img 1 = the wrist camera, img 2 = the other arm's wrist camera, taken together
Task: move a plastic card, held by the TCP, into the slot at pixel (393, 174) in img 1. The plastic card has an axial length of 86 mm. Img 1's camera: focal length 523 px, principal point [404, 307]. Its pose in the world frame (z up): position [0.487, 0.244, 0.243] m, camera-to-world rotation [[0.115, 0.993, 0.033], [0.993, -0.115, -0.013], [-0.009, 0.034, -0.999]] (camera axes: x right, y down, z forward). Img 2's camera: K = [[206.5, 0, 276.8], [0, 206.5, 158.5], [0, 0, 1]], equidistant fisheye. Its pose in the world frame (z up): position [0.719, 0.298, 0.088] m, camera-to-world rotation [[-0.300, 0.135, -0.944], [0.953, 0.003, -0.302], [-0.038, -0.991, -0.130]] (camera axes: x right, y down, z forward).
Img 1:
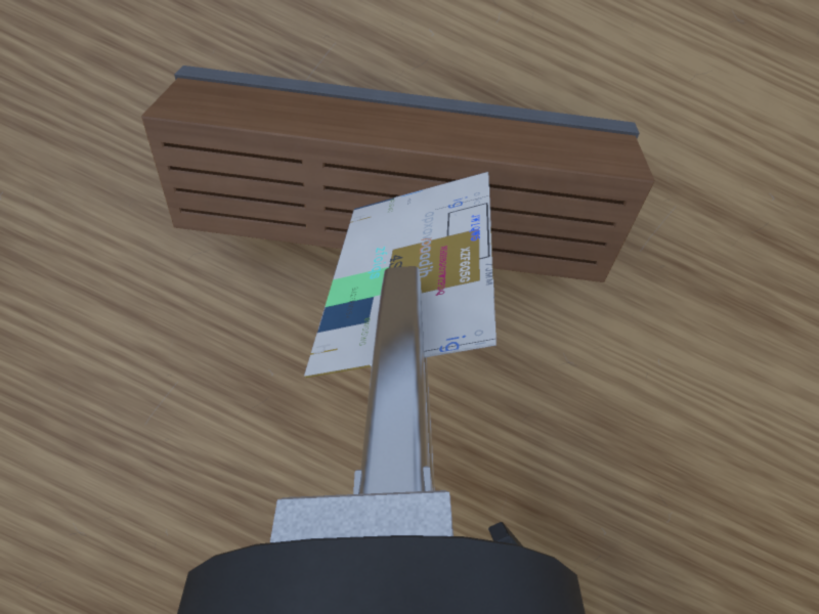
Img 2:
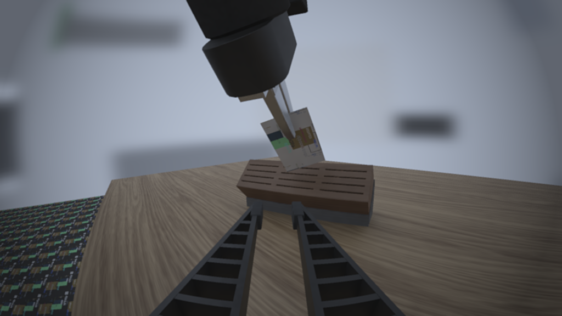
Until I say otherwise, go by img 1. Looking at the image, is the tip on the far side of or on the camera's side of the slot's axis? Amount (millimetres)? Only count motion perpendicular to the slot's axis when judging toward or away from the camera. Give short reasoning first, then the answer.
Img 1: tip at [418, 191], slot at [393, 174]
Img 2: tip at [306, 166], slot at [300, 167]
Let g be the gap along the axis, d the offset away from img 1's camera, and s the offset to the right in img 1
s ≈ 10.8 mm
In img 1 it looks 4.3 mm out along the axis: 0.53 g + 0.84 d - 0.04 s = 4.3
In img 2 it looks -1.2 mm out along the axis: 0.66 g - 0.55 d - 0.5 s = -1.2
Solving: g = 7.2 mm, d = 1.1 mm
Final answer: far side, 1.1 mm
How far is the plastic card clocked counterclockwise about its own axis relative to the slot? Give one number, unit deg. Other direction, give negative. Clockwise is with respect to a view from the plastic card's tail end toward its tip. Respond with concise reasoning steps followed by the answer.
Across its tip, its midline runs from [358, 208] to [484, 173]
Matched to the slot, that would run from [352, 183] to [485, 200]
So it's rolled about 25° counterclockwise
Final answer: +25
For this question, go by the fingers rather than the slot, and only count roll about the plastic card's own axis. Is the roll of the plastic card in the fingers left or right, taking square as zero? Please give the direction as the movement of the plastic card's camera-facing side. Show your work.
Across its tip, its midline runs from [358, 208] to [484, 173]
Square in the fingers, that would run from [353, 194] to [486, 189]
So it's rolled about 15° left
Final answer: left
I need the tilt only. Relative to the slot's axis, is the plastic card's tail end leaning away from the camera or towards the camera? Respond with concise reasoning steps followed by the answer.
If it were straight, the plastic card would be seen about 34° from end-on
It's seen about 31° from end-on
Its tail end leans 34 - 31 = 3° towards the camera, so its tip points away from the camera
Final answer: towards
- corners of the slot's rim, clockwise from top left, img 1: [326, 164], [460, 181], [460, 184], [326, 167]
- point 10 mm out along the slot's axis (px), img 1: [390, 188]
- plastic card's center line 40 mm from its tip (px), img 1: [409, 255]
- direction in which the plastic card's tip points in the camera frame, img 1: [0.09, -0.68, 0.73]
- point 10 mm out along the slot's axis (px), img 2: [298, 163]
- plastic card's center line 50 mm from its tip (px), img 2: [294, 139]
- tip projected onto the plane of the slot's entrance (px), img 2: [307, 169]
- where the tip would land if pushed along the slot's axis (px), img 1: [420, 181]
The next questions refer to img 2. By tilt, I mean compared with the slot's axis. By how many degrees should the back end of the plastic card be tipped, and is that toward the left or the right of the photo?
2°, toward the left.
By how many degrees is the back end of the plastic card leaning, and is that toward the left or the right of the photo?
2°, toward the right.
